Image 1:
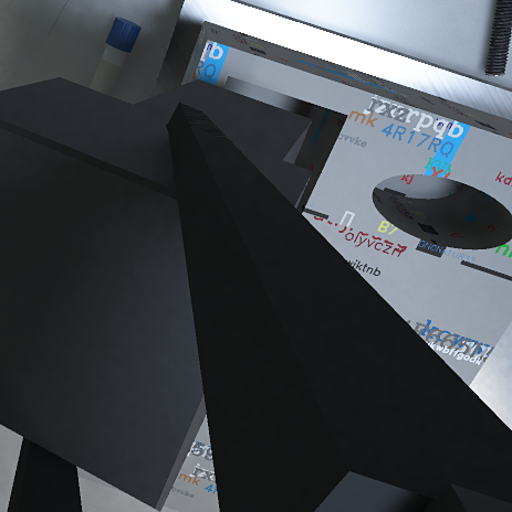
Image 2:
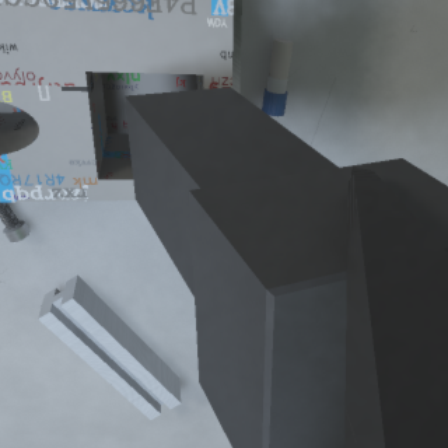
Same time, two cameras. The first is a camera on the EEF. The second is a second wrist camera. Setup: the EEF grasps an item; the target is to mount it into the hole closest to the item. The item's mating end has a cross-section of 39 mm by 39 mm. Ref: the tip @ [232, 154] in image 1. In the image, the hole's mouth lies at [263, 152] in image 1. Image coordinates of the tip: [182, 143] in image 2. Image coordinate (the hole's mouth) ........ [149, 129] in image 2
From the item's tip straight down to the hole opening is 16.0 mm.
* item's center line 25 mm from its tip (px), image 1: [215, 170]
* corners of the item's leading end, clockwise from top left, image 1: [197, 79], [312, 119], [266, 228], [161, 185]
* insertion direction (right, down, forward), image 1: [0.16, -0.37, 0.91]
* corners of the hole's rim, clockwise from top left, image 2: [85, 71], [203, 74], [204, 179], [97, 180]
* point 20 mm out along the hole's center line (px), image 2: [148, 147]
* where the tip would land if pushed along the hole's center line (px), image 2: [181, 129]
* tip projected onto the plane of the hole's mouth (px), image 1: [230, 141]

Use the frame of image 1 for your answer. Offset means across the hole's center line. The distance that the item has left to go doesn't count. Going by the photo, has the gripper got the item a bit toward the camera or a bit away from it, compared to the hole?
A bit toward the camera, 7.2 mm.

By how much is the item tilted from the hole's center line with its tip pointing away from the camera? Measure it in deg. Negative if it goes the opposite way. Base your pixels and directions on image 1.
9

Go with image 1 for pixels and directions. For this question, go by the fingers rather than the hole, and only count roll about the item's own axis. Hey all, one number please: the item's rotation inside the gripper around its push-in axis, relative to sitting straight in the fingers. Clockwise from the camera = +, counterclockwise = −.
-9°

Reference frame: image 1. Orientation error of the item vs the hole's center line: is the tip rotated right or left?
right

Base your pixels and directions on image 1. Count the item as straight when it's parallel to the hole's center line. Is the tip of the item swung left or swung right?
It's swung right.

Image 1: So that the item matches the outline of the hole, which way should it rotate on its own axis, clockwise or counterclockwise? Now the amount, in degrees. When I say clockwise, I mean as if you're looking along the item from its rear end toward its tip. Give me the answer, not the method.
1° clockwise

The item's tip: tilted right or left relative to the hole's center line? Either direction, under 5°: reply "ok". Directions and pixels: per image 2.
left

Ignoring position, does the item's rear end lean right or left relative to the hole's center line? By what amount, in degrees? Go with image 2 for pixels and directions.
16° right
